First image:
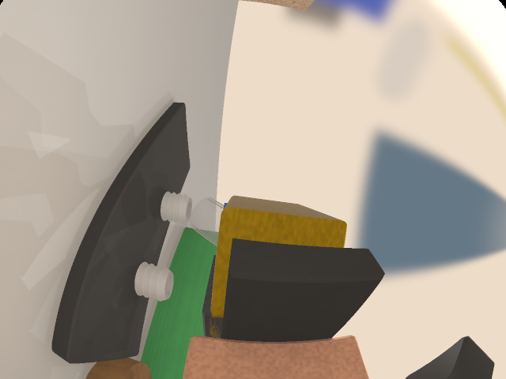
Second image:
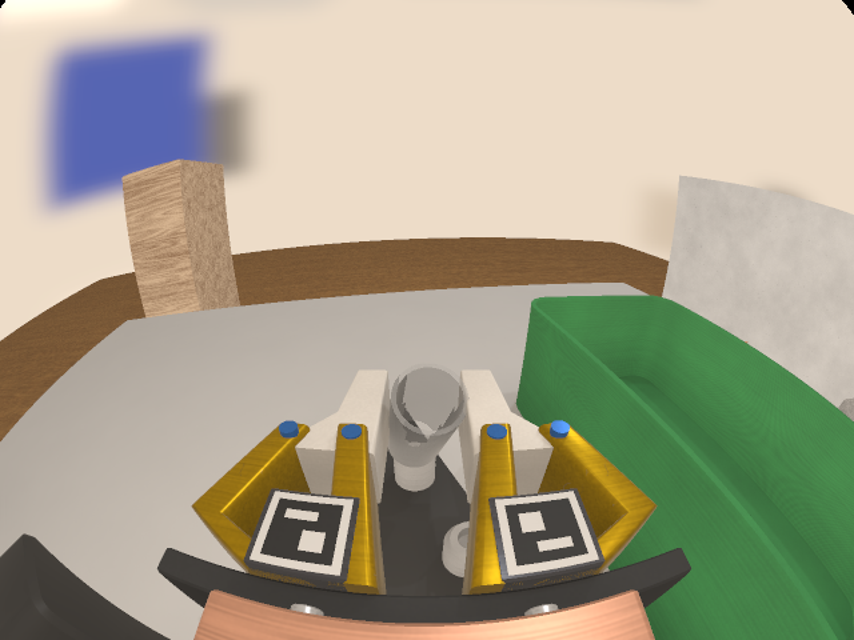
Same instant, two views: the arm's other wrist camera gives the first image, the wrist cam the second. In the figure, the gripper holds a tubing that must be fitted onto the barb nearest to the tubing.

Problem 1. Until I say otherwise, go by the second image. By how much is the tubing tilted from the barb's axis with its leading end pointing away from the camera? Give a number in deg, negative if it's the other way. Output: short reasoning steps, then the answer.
If it were straight, the tubing would be seen about 46° from end-on
It's seen about 15° from end-on
Its rear end leans 46 - 15 = 31° towards the camera, so its leading end points away from the camera
Answer: 31

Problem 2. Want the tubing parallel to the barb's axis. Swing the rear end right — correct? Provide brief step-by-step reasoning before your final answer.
Leading end at [413, 441]
30 mm back along its center line: [423, 417]
If it were straight, that would be at [412, 376]
The difference has a component of 9.4 px right
At about 3.18 px/mm, that's 9.4 / 3.18 = 3.0 mm
Its rear end leans asin(3.0 / 30) = 6° that way, so its leading end points left
Answer: No

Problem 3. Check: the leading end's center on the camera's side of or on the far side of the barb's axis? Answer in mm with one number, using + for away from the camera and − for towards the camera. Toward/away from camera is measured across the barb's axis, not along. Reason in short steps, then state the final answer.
The second image: leading end at [413, 441], barb at [414, 453]
The first image: leading end at [202, 213], barb at [189, 209]
Let g be the gap along the axis, d the offset away from the second image's camera, and s the offset to the right in the second image
s ≈ -0.1 mm
In the second image it looks 4.5 mm out along the axis: 0.69 g + 0.72 d = 4.5
In the first image it looks 7.6 mm out along the axis: 0.97 g + 0.2 d + 0.13 s = 7.6
Solving: g = 8.2 mm, d = -1.6 mm
Answer: -1.6
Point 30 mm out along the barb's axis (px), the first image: [241, 217]
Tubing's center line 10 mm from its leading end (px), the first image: [215, 222]
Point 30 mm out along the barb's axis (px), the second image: [412, 393]
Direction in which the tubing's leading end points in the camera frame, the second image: [-0.12, 0.55, 0.82]
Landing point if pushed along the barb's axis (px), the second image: [414, 456]
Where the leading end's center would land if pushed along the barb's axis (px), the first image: [188, 211]
